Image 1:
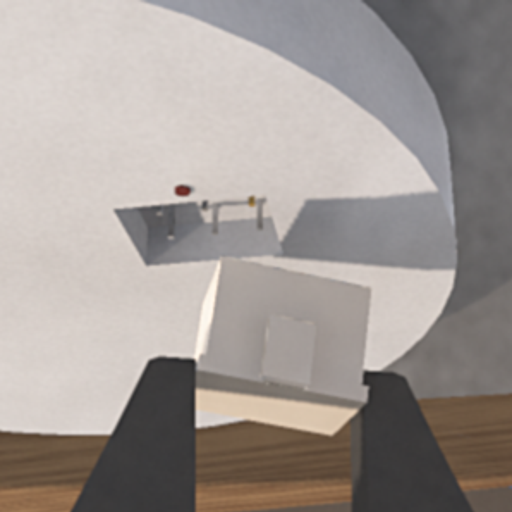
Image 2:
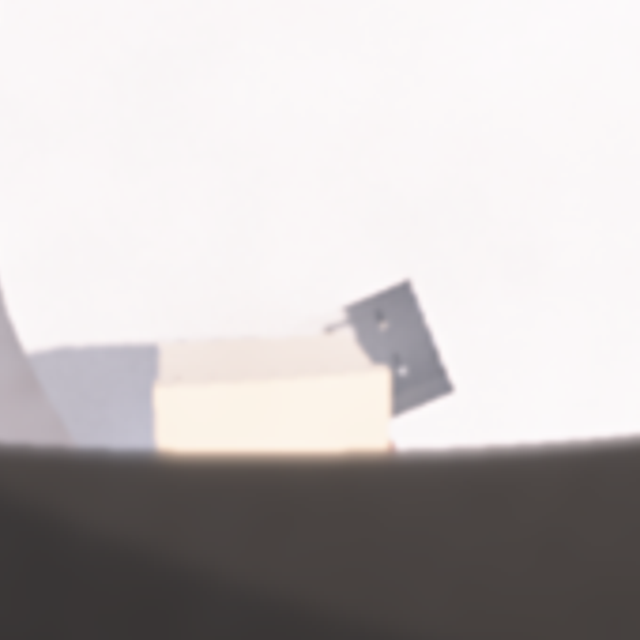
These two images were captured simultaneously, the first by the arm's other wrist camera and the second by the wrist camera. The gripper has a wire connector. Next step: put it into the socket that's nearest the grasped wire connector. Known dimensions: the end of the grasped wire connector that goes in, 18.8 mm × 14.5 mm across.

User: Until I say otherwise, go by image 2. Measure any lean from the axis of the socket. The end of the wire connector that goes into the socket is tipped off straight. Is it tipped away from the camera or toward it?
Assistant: away
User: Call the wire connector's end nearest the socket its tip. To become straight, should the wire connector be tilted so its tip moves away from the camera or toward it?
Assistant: It should be tilted so its tip moves toward the camera.
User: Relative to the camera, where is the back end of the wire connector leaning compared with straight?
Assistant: Toward the camera
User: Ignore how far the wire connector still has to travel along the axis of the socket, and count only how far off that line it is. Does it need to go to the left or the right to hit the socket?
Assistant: right
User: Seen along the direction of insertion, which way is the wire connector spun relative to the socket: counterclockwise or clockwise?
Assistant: It's spun clockwise.
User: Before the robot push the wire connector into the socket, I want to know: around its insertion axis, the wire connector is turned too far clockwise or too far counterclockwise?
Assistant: Too far clockwise
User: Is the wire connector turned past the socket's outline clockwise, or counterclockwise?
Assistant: clockwise
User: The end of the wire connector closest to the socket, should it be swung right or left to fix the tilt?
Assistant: It should be swung right.
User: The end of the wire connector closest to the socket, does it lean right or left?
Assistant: It leans left.
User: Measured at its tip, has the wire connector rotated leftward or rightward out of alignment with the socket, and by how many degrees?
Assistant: Leftward, 7.1°
